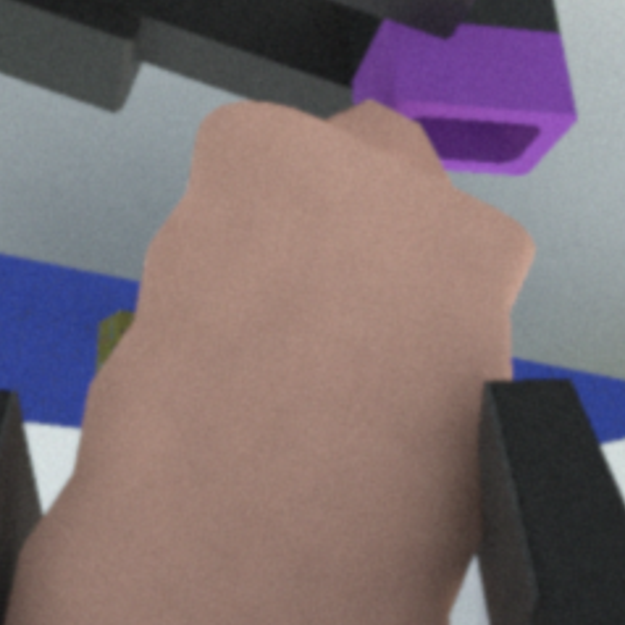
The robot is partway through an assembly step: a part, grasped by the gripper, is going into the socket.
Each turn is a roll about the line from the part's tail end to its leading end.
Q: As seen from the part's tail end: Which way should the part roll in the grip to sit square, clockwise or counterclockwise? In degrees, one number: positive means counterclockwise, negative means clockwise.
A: 23.6
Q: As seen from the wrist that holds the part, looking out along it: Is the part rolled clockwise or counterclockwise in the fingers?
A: clockwise
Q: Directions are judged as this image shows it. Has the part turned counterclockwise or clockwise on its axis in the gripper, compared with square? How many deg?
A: 23.6° clockwise
